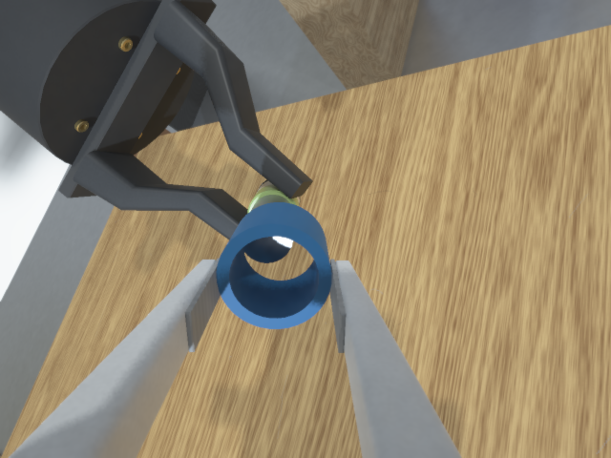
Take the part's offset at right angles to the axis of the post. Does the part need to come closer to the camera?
Yes.
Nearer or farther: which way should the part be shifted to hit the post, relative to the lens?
Nearer
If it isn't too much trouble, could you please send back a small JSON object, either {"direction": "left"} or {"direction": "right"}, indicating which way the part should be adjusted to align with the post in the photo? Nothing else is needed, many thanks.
{"direction": "left"}
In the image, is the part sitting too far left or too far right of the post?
Right
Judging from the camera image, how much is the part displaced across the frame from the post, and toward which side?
4.6 mm toward the right
